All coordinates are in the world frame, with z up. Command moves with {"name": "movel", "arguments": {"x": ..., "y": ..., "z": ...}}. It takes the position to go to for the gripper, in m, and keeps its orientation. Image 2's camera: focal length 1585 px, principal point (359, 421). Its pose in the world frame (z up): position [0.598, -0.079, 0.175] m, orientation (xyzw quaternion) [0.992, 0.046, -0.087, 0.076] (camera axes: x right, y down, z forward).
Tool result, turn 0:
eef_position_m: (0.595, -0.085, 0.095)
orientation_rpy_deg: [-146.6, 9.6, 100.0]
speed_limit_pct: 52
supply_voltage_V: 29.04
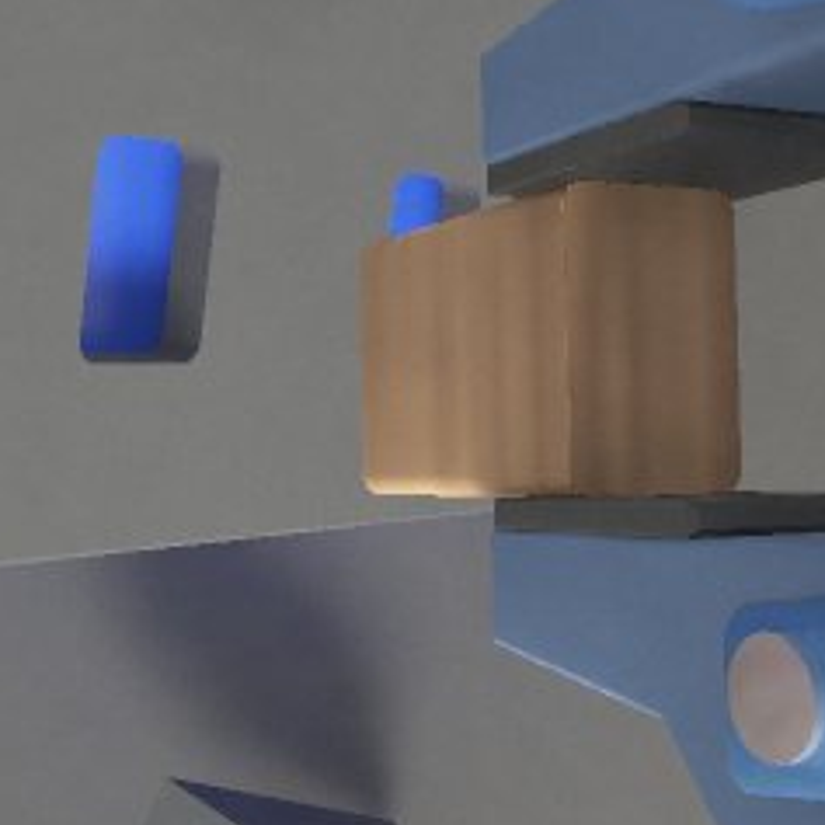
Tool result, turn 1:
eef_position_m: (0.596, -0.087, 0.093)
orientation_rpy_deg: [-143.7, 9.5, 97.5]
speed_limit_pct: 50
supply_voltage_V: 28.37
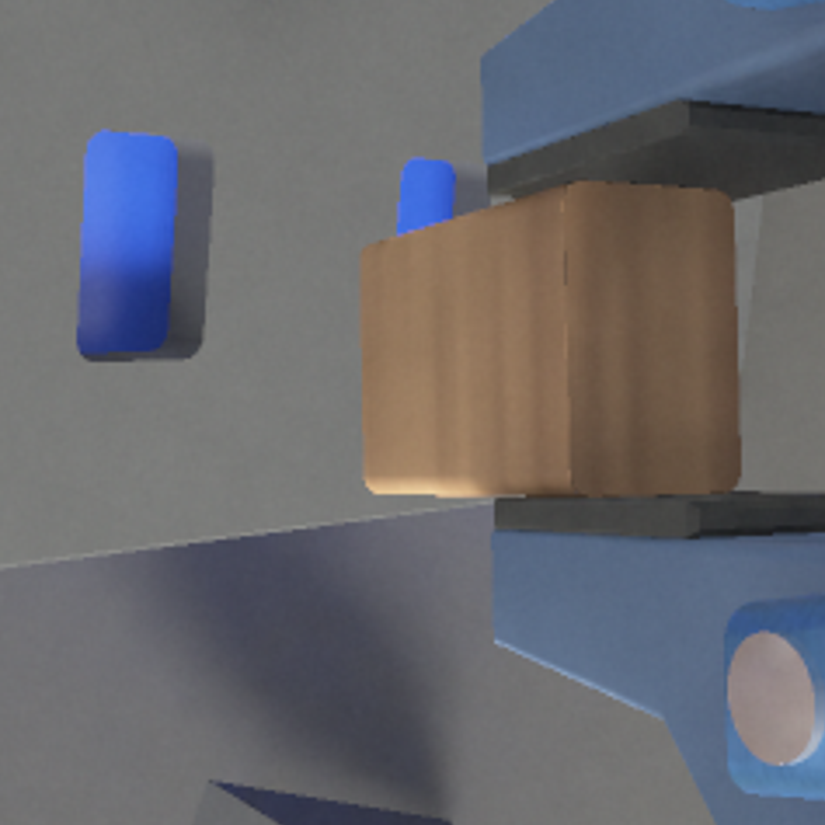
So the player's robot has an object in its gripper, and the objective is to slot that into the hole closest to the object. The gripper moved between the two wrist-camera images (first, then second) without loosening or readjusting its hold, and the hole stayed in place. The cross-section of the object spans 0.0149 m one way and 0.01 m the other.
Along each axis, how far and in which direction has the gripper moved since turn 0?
(0.001, -0.002, -0.002)

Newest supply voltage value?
28.37 V
